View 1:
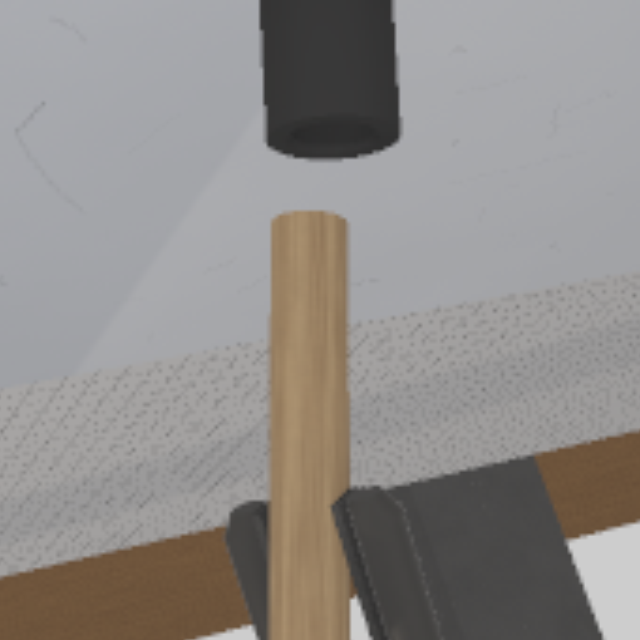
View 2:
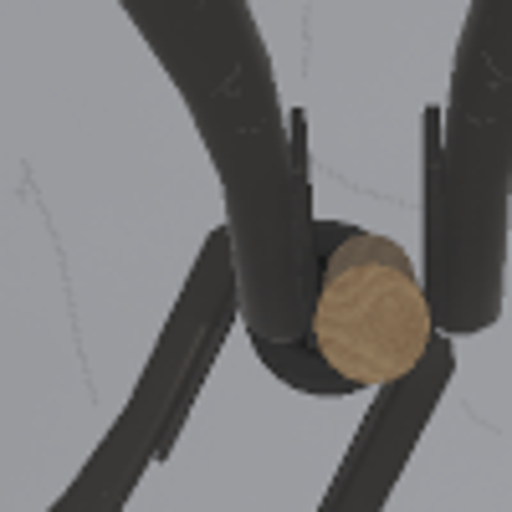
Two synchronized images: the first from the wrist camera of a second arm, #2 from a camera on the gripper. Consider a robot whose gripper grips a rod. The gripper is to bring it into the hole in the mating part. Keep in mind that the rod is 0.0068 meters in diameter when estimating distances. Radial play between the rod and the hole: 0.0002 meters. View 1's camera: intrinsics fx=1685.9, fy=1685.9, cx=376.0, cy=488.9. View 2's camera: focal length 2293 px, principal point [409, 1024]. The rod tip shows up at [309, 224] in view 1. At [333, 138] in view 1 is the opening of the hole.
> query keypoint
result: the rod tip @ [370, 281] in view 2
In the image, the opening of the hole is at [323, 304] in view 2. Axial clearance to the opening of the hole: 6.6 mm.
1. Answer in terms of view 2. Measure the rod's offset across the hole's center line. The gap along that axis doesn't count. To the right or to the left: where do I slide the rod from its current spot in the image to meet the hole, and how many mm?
To the left, 3.7 mm

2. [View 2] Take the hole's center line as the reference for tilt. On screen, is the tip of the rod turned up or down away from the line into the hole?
up

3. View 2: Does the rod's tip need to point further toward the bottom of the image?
Yes

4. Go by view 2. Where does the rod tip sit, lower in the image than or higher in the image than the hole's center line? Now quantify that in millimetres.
Higher, 1.6 mm

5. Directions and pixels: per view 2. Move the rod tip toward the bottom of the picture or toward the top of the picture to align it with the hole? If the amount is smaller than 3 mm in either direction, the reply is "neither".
neither
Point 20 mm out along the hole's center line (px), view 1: [346, 367]
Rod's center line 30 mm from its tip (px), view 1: [310, 564]
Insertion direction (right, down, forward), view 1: [-0.06, -0.99, 0.12]
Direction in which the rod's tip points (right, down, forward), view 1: [-0.01, -0.98, 0.20]
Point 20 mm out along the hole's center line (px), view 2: [317, 299]
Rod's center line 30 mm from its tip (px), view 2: [371, 312]
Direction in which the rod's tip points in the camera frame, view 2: [-0.02, -0.37, 0.93]
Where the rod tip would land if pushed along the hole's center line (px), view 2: [370, 283]
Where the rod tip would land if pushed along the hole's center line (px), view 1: [305, 151]

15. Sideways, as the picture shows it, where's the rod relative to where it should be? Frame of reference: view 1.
Too far left
